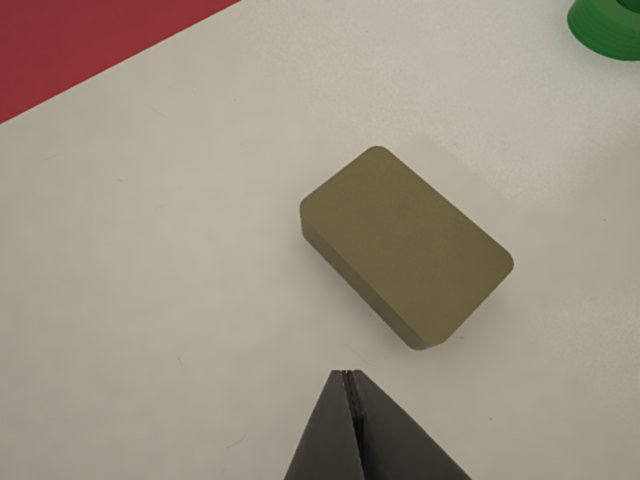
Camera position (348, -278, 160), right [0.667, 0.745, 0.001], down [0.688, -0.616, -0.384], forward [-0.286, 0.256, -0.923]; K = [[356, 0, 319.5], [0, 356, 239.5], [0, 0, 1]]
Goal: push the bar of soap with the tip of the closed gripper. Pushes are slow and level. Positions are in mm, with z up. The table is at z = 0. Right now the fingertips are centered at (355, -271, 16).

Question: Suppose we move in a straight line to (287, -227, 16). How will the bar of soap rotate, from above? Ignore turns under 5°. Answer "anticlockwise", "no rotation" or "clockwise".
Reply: clockwise
